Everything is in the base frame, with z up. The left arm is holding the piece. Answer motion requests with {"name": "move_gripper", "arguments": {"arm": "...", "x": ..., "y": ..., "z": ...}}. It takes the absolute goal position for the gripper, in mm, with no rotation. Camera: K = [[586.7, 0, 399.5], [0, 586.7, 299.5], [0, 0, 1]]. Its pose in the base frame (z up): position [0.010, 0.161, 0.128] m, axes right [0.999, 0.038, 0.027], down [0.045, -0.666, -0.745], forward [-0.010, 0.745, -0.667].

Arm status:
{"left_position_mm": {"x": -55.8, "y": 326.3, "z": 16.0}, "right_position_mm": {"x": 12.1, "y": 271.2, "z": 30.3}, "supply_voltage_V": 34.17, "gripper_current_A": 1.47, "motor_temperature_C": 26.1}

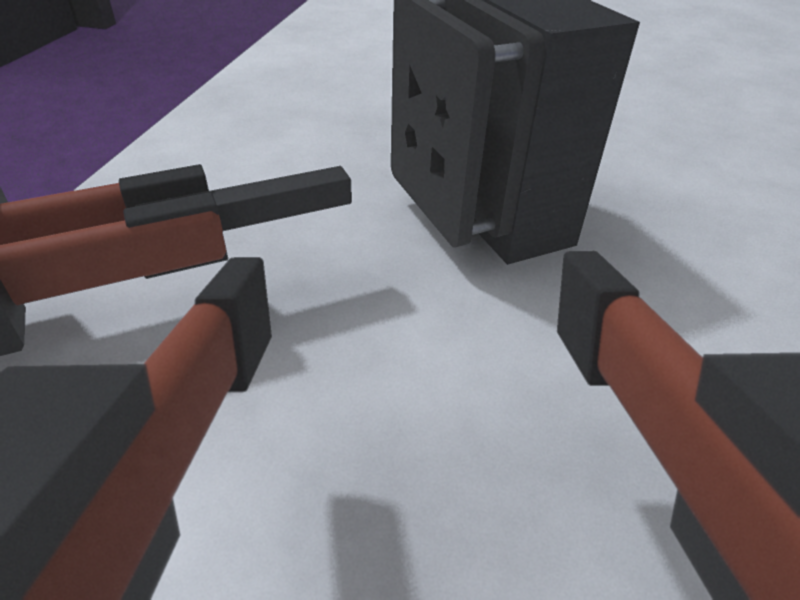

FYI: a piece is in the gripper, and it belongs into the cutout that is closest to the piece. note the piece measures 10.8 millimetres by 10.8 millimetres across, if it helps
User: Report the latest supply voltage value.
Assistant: 34.17 V
